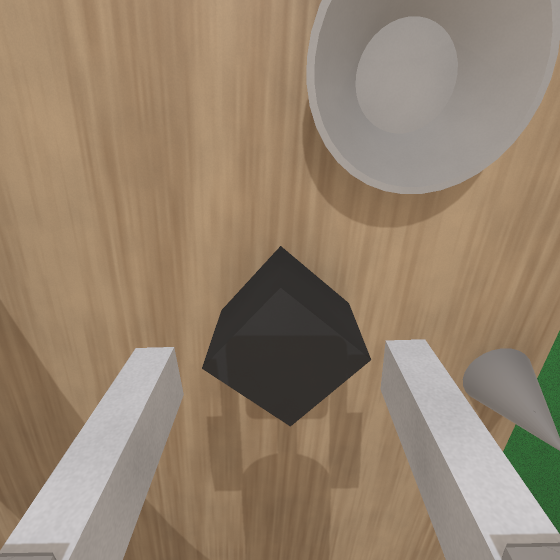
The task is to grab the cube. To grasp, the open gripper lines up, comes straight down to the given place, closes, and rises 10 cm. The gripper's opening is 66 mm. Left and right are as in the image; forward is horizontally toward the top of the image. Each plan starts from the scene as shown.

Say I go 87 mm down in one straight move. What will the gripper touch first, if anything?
Nothing

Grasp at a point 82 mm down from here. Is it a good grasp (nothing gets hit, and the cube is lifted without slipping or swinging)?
No.

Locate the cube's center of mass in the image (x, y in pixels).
(285, 331)
